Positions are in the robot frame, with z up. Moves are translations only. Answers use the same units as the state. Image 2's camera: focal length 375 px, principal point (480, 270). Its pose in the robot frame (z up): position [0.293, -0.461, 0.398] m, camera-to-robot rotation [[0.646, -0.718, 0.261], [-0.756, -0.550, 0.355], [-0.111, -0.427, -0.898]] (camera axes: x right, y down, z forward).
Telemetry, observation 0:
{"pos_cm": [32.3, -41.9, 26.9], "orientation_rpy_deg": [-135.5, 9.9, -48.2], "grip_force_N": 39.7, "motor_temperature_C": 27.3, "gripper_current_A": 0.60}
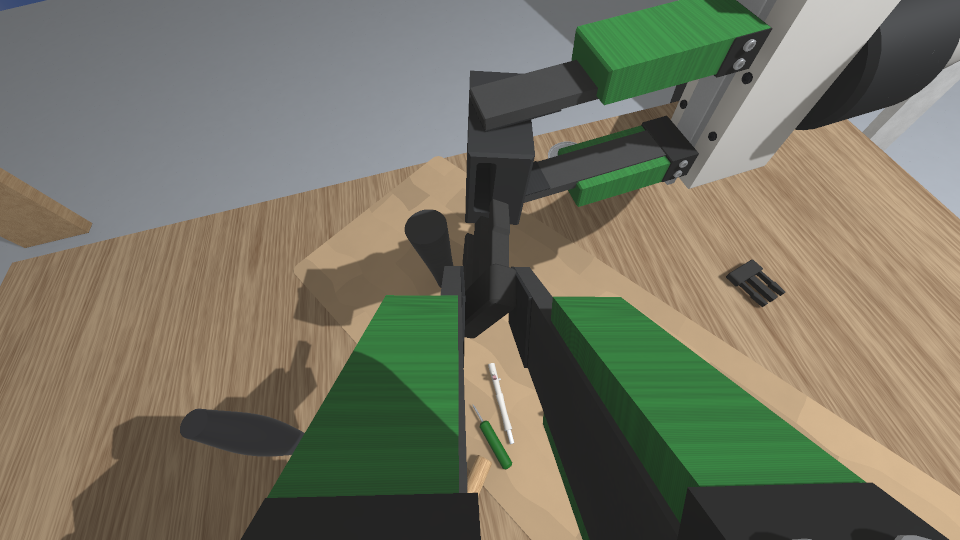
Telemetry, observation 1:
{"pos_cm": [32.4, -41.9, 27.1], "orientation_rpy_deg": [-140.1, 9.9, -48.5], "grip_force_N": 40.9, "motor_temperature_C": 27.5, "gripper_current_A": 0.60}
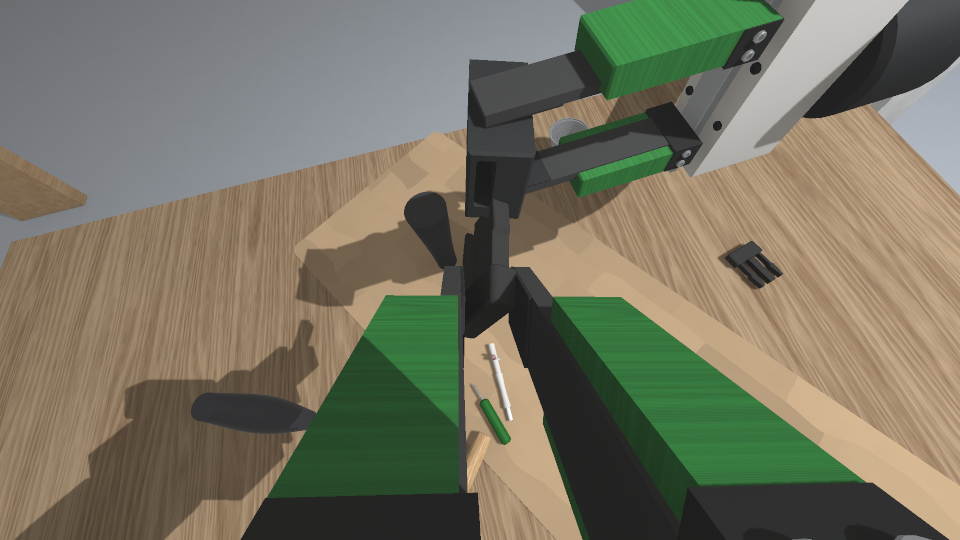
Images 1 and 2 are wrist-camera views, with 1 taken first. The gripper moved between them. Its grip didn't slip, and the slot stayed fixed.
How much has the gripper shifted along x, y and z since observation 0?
[0.1, 0.0, 0.2]
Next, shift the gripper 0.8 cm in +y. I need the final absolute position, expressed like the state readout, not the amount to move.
[32.4, -41.1, 27.1]
